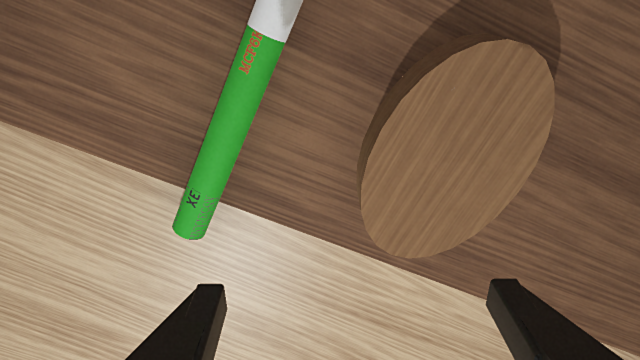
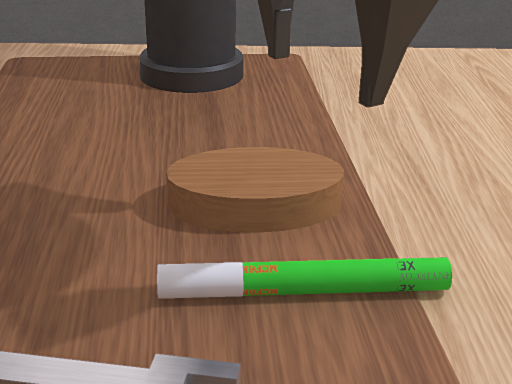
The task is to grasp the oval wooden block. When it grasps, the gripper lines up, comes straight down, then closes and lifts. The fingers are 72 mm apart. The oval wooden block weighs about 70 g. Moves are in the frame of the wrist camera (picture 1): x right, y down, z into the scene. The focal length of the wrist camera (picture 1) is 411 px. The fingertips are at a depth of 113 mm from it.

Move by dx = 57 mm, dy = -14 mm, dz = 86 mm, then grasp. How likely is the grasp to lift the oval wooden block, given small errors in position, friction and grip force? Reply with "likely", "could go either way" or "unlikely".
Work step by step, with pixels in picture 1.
Open fingertips: (383, 217) and (532, 215)
Their height above the table: 7 mm
Way in: a finger hits the oval wooden block at (385, 241).
Answer: unlikely

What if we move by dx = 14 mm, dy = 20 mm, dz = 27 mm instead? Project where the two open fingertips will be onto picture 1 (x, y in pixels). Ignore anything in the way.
(284, 334) and (495, 330)
